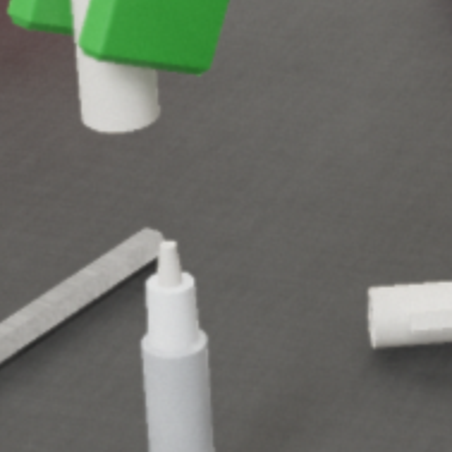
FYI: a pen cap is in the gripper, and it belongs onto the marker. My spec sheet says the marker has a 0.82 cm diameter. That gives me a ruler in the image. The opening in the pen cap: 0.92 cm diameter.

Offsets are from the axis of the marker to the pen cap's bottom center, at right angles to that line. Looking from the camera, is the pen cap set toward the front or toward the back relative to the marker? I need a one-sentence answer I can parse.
It is set toward the front.
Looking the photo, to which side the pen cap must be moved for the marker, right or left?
Right
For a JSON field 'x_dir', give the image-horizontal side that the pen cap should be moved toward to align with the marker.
right
